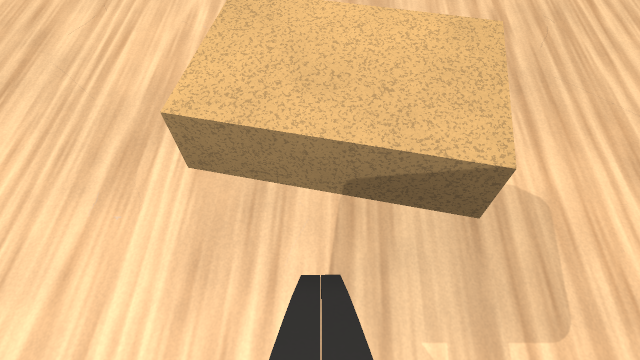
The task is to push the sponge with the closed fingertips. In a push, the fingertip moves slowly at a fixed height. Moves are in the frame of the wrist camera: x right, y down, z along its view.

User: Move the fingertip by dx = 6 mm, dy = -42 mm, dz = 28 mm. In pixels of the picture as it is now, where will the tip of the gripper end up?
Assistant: [341, 115]

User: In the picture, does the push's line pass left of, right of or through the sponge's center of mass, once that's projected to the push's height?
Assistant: Through it

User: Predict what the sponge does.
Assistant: It slides along with almost no turn.
